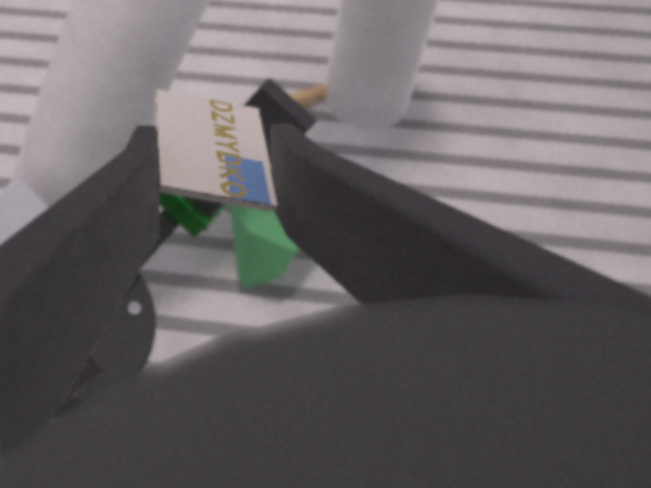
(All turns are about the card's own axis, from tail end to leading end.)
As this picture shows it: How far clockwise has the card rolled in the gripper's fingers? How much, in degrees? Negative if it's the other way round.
+14
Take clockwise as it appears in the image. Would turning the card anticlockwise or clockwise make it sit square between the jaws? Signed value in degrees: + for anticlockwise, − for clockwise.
+14
